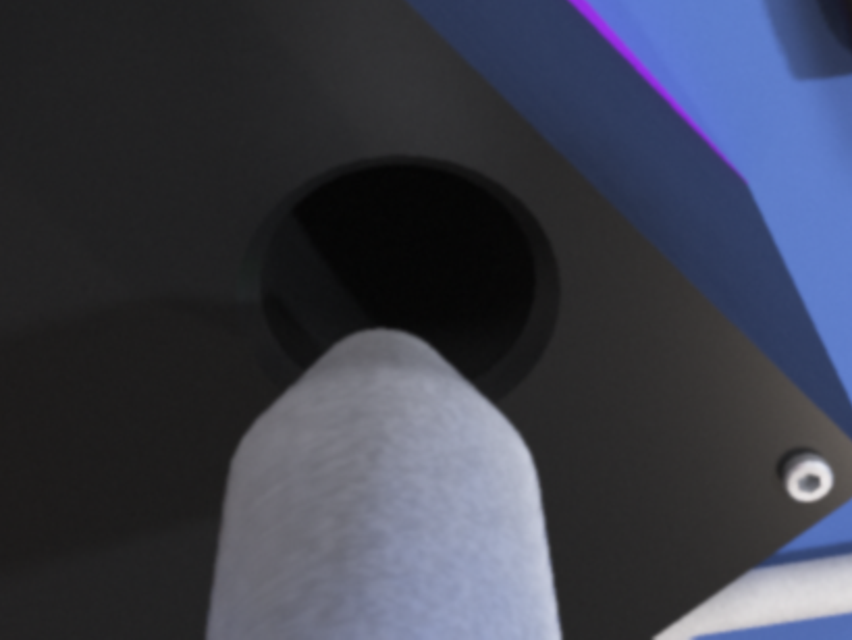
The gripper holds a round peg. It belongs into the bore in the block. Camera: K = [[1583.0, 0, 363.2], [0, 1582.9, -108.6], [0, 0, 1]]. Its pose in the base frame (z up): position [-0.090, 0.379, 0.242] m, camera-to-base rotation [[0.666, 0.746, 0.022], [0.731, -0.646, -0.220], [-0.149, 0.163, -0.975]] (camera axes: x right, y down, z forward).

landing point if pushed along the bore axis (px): (380, 353)
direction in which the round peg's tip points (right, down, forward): [0.01, -0.31, 0.95]
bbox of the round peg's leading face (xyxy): [314, 329, 449, 445]
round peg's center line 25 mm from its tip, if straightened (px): (390, 601)
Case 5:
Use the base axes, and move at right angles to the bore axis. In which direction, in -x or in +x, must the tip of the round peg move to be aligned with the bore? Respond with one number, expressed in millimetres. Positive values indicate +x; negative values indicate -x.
-3
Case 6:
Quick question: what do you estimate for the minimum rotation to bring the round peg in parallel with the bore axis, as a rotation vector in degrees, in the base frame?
[0, 2, 0]
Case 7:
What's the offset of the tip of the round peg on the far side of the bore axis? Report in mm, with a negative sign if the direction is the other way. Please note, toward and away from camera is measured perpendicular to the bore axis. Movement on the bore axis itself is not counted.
+6
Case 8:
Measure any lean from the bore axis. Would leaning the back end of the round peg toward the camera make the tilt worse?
Yes
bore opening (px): (398, 298)
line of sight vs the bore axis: 34.2°
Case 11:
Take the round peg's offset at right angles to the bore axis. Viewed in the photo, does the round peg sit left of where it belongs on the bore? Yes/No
Yes
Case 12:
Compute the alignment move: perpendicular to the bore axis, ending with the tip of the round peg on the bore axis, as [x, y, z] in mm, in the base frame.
[-3.1, 5.3, 0.8]
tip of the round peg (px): (381, 388)
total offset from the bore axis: 6 mm
